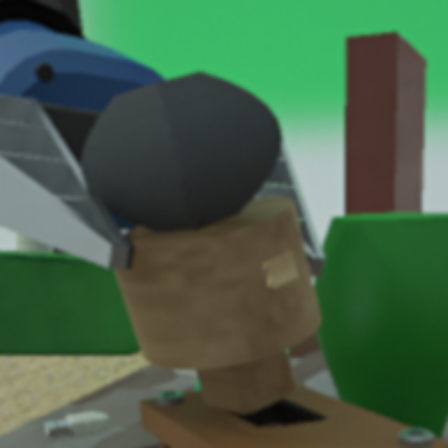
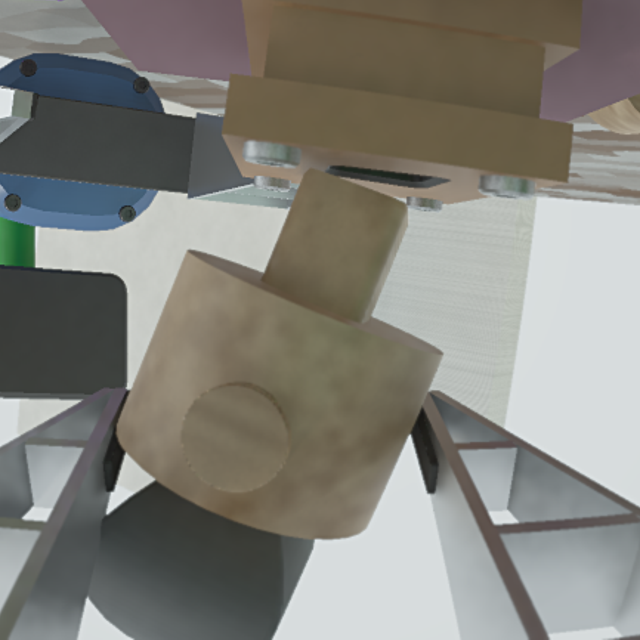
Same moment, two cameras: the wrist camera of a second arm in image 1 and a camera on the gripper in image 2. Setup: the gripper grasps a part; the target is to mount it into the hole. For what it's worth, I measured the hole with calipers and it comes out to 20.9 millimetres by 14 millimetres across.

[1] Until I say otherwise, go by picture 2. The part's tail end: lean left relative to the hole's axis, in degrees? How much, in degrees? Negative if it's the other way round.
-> 14
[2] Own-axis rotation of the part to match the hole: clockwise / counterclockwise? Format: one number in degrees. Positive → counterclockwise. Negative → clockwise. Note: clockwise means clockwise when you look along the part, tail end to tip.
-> -11
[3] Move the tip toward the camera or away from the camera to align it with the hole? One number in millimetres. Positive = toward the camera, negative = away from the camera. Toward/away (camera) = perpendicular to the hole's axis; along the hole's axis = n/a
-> -6
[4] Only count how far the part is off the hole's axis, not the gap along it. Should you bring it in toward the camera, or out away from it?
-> Out away from it
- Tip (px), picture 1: (246, 396)
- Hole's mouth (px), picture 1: (271, 412)
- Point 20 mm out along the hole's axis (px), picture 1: (269, 322)
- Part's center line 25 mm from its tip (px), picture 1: (216, 290)
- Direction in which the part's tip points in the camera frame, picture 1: [0.26, 0.89, 0.37]
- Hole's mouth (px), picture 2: (382, 177)
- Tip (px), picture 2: (361, 192)
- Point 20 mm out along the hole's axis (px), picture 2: (363, 321)
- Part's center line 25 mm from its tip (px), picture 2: (289, 369)
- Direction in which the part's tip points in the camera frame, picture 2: [0.38, -0.93, 0.02]
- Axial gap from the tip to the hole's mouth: 3 mm
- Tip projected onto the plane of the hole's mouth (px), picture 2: (364, 171)
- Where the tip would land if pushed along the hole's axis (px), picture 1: (247, 408)
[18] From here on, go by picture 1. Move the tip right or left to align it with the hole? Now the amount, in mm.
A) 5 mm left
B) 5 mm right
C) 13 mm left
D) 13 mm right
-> B
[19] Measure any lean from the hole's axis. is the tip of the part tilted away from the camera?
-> yes
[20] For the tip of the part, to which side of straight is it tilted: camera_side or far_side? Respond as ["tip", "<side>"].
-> ["tip", "far_side"]
